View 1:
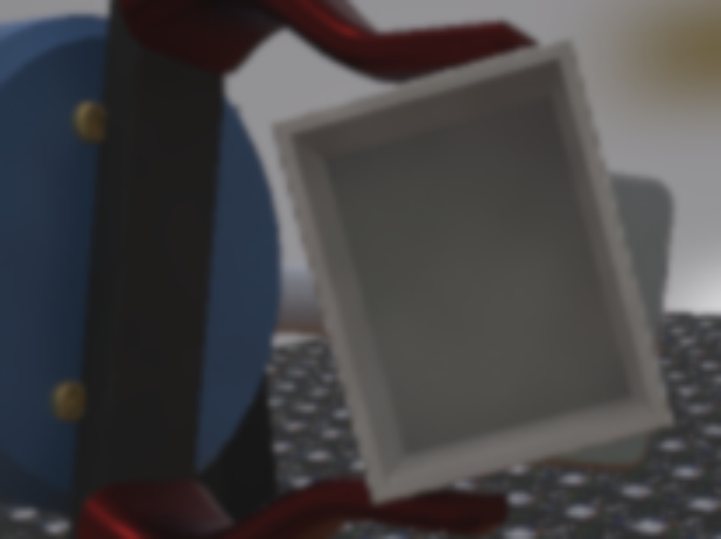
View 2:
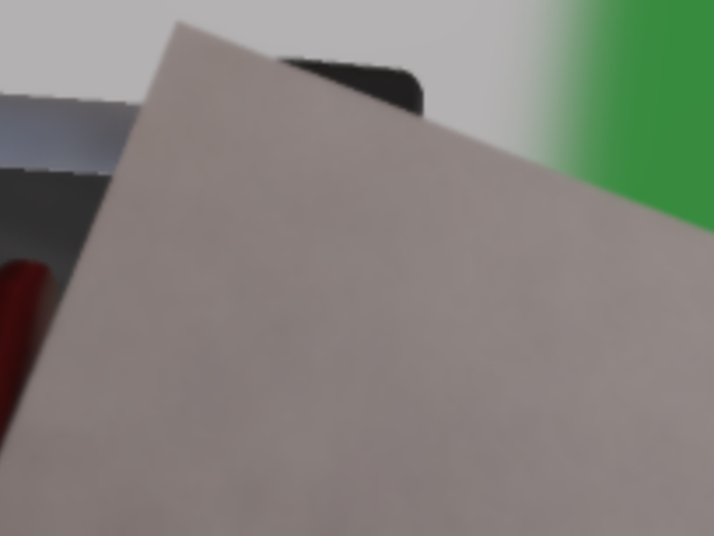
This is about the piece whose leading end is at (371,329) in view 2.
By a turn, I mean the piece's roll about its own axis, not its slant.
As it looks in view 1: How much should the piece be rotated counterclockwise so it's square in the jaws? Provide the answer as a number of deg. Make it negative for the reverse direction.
-19
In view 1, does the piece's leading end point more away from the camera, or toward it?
toward
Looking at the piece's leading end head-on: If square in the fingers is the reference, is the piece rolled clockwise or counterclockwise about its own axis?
counterclockwise
